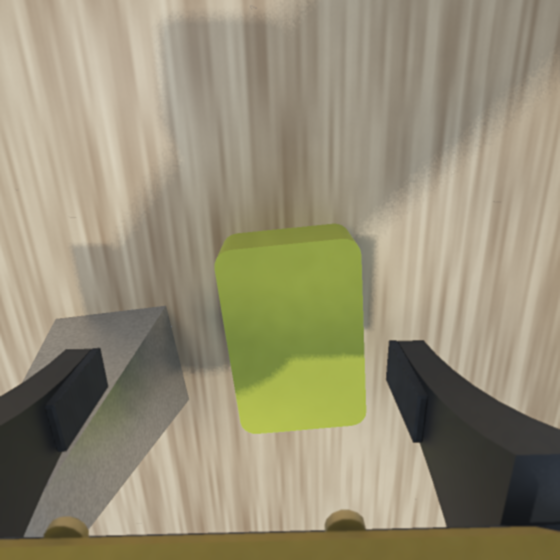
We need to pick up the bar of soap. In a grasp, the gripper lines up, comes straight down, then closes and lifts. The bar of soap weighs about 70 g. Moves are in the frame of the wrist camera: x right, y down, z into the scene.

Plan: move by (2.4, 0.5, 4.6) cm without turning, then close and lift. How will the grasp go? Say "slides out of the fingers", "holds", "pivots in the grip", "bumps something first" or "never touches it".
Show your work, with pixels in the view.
Open fingertips: (221, 353) and (418, 348)
Their height above the table: 1.9 cm
Way in: clear.
The fingers overlap it by 0.3 cm from their tips.
Width at the pads: 5.1 cm
Once gripped, the pads press on it head-on.
Weight: about 70 g
Center of mass: (294, 331), 0.5 cm horizontally from the middle of where it's gripped
The pads can hold that.
Answer: holds

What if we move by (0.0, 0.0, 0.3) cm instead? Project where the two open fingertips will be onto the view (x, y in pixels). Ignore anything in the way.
(110, 363) and (383, 356)

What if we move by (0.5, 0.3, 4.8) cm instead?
(171, 347) and (367, 341)
